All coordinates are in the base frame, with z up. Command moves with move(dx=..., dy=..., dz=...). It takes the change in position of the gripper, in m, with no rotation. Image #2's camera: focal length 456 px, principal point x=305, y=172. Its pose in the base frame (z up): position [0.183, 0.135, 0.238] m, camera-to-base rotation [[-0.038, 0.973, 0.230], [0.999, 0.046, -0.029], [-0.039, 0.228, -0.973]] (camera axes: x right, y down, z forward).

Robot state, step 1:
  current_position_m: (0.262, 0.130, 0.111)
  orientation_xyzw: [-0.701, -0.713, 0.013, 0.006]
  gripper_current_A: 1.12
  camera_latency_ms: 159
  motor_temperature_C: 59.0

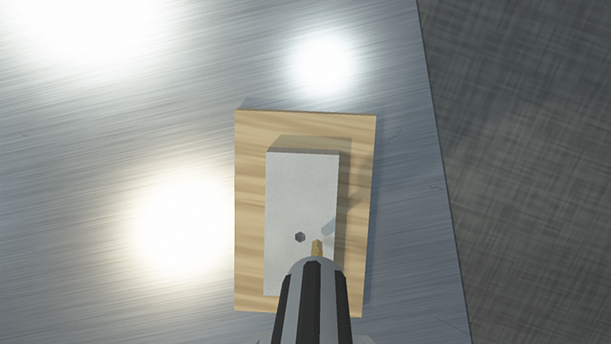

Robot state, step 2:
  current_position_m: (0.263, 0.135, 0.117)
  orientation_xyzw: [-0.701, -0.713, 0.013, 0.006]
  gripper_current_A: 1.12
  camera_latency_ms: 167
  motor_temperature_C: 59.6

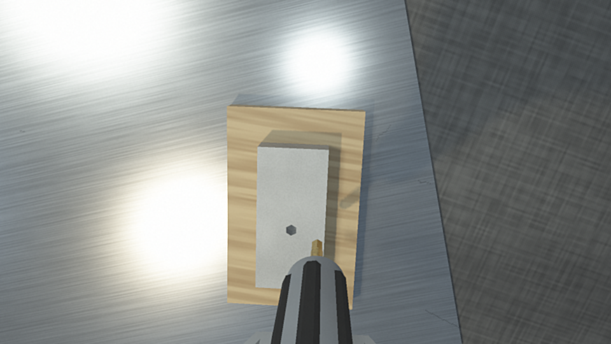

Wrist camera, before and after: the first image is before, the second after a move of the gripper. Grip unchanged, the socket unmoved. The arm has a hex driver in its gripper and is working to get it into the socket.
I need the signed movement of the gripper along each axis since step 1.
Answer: (0.001, 0.005, 0.006)

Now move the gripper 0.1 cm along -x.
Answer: move(dx=-0.001, dy=0.000, dz=0.000)
